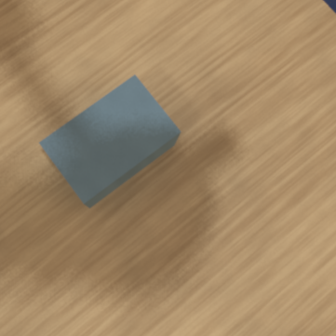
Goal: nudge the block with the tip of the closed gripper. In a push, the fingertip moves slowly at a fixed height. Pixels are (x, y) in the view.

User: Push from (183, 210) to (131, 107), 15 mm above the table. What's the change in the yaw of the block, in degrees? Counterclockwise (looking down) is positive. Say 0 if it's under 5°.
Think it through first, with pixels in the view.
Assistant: In the view, it goes mostly up.
The center of mass is at (111, 144).
The push's line passes right of the center of mass.
Pushing up, right of the center of mass, turns it counterclockwise.
Answer: 42
